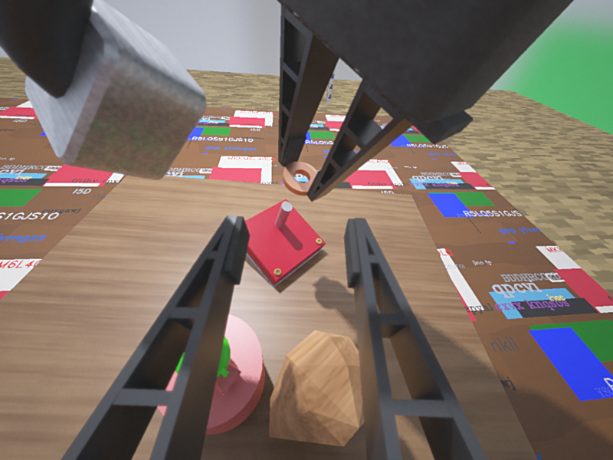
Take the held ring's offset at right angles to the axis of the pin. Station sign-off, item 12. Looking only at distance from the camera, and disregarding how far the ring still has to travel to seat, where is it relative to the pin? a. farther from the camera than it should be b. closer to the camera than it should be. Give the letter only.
b
